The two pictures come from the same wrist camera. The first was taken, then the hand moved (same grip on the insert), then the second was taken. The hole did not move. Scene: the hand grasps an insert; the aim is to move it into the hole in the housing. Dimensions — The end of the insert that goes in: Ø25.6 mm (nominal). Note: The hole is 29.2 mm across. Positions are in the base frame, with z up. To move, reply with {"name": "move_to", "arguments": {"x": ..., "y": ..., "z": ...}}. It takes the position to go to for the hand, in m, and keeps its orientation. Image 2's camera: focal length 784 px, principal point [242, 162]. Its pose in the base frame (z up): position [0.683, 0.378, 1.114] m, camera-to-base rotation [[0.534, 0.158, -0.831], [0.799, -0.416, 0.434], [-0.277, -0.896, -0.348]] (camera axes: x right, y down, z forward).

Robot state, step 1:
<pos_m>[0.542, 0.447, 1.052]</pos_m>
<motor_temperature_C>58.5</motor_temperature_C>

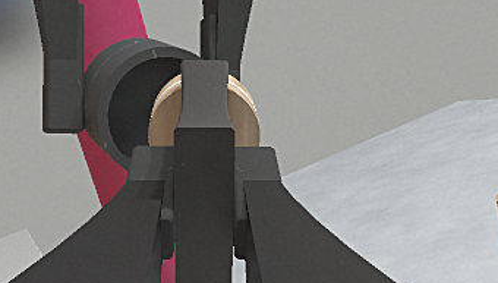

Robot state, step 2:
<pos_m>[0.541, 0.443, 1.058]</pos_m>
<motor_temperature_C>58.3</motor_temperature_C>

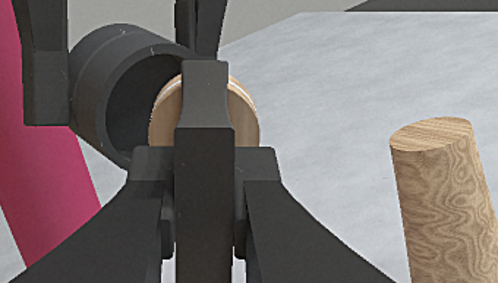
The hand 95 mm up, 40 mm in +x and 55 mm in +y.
{"name": "move_to", "arguments": {"x": 0.581, "y": 0.498, "z": 1.153}}
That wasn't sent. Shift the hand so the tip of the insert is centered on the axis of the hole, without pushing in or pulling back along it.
{"name": "move_to", "arguments": {"x": 0.541, "y": 0.436, "z": 1.059}}
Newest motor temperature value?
58.3 C
